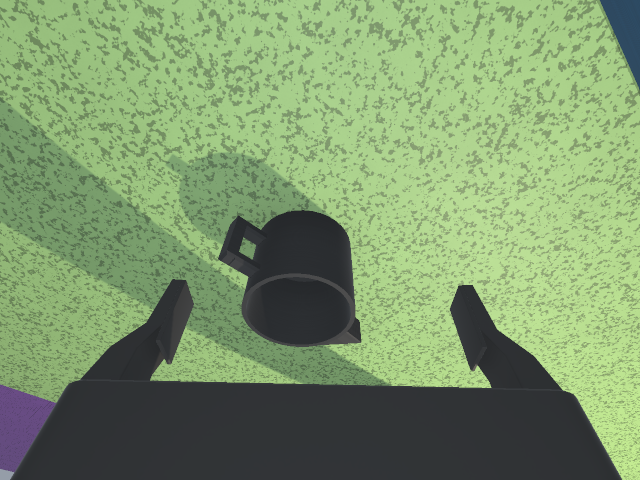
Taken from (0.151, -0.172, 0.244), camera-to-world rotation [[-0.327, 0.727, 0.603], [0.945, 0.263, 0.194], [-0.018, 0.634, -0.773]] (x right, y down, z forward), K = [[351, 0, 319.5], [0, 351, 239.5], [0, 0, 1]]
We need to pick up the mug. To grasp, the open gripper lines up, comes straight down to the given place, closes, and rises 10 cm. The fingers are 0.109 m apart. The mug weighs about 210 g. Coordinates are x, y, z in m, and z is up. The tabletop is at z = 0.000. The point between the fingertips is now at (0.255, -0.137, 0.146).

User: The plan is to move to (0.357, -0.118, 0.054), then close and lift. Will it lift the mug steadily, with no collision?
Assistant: Yes.

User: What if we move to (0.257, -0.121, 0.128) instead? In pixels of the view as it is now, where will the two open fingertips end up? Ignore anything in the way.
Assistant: (235, 273) and (470, 278)

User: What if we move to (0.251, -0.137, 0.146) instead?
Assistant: (191, 286) and (458, 291)

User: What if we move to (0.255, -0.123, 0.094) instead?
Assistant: (245, 226) and (449, 229)

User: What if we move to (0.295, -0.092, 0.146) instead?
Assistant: (271, 362) and (486, 367)

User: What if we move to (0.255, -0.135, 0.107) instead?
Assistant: (217, 234) and (435, 238)

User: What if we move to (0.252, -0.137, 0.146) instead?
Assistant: (191, 286) and (458, 291)

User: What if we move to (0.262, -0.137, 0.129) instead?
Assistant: (200, 273) and (435, 277)

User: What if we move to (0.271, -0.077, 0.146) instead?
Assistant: (314, 343) and (544, 347)
